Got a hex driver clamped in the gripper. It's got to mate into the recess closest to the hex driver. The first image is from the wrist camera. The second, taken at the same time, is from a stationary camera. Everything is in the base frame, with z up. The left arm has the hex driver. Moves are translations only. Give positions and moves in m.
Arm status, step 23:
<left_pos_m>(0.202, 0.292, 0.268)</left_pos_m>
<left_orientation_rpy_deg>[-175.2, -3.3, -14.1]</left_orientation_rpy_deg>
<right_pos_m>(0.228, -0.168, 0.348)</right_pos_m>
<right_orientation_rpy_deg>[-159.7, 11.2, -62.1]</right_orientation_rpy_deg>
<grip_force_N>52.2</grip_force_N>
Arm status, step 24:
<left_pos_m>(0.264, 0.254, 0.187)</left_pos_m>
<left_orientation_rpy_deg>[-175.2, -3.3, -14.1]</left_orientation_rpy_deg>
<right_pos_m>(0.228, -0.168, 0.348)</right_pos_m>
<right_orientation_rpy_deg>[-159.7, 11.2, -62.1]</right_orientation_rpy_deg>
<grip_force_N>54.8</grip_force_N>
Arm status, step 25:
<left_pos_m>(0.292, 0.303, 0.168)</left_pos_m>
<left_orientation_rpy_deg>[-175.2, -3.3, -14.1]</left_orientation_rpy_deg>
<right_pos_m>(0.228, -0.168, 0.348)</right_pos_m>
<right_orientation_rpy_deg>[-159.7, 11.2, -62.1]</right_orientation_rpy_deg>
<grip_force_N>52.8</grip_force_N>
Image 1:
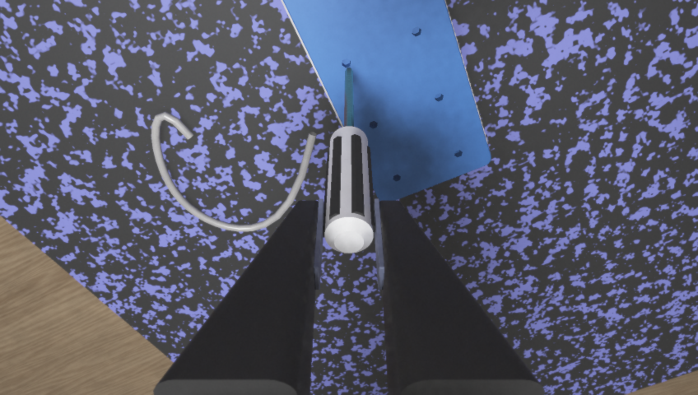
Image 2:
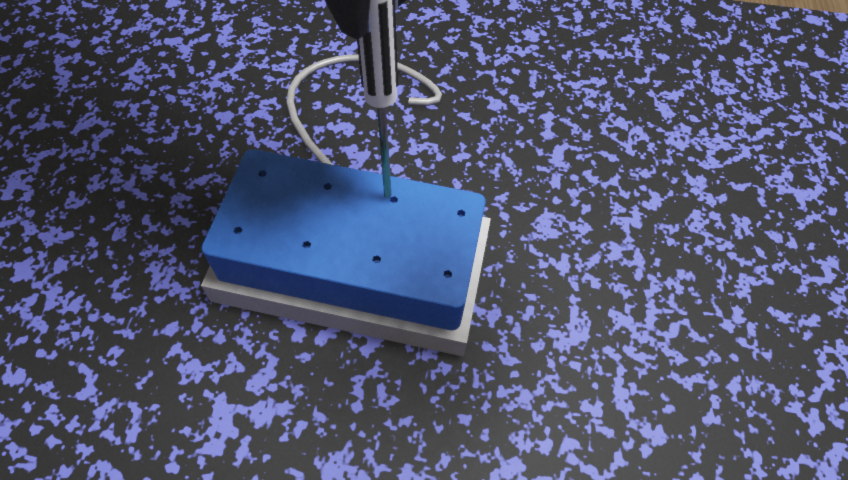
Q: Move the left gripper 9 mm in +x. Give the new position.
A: (0.301, 0.303, 0.168)
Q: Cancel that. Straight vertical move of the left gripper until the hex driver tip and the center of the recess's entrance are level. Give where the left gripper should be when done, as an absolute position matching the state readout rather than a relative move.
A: (0.292, 0.303, 0.165)
